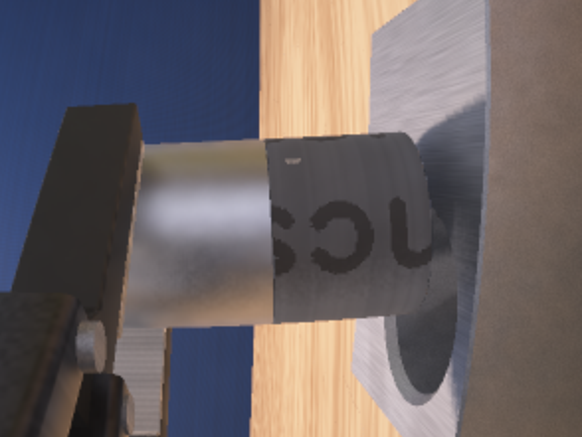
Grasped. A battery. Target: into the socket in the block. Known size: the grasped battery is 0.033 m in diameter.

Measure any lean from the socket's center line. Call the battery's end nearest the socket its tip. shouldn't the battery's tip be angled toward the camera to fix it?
no
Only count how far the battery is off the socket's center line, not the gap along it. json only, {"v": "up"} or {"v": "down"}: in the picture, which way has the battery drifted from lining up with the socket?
{"v": "up"}
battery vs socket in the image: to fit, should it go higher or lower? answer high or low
low
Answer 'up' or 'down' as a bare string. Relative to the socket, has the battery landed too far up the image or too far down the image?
up
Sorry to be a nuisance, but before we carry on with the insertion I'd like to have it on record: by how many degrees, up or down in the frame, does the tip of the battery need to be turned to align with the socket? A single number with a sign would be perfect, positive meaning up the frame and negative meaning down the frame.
-5°
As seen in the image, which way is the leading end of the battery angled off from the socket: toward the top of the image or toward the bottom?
top
